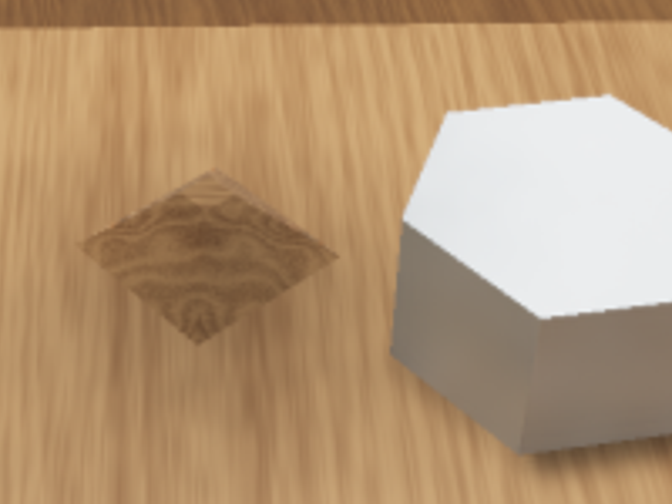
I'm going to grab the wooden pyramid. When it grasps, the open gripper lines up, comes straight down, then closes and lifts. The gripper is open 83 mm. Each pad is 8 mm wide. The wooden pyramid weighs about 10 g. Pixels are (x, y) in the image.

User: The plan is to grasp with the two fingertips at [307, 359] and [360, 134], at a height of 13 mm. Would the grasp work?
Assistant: No.
